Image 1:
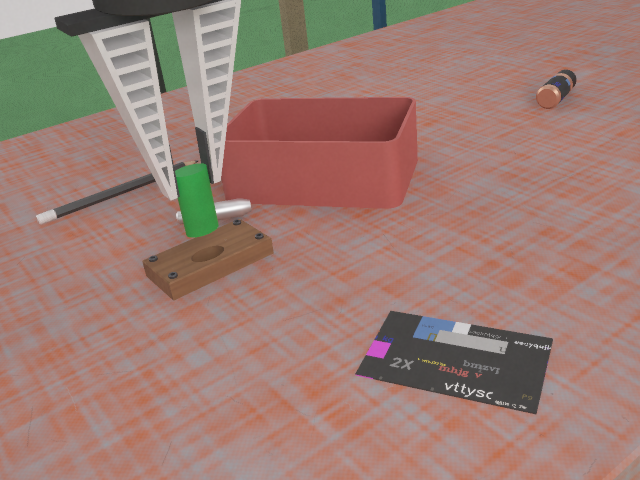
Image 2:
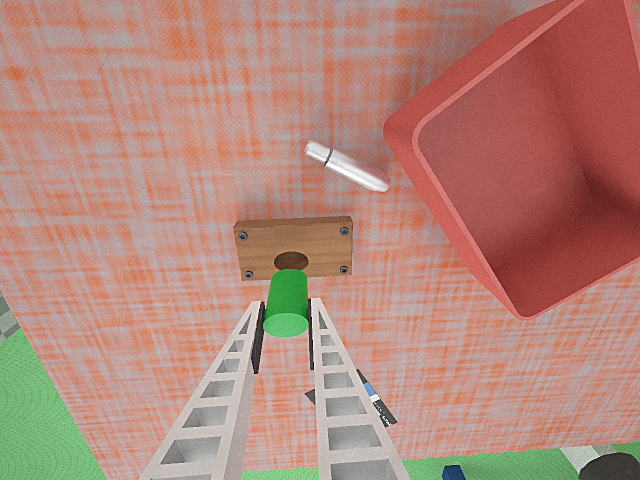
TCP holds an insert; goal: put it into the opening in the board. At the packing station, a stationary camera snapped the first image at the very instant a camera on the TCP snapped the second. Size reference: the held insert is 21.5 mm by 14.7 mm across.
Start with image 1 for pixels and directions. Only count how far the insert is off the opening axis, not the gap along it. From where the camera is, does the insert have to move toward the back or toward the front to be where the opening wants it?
back

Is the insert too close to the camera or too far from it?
Too close

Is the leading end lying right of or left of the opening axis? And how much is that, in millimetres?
0.0 mm

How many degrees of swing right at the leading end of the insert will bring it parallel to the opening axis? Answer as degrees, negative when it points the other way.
0

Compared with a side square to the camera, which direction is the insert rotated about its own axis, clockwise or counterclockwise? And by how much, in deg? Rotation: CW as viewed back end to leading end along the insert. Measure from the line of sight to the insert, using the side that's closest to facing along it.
23° counterclockwise
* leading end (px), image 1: (202, 229)
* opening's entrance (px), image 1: (207, 253)
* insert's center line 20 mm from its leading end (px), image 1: (196, 200)
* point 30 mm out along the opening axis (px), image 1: (198, 211)
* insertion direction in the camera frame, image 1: [0.10, 0.86, 0.50]
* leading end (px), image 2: (289, 279)
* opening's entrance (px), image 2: (291, 262)
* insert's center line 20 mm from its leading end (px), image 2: (287, 299)
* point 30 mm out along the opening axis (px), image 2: (289, 288)
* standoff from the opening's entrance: 18.3 mm
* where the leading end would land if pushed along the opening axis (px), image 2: (290, 264)
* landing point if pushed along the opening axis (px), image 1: (208, 255)
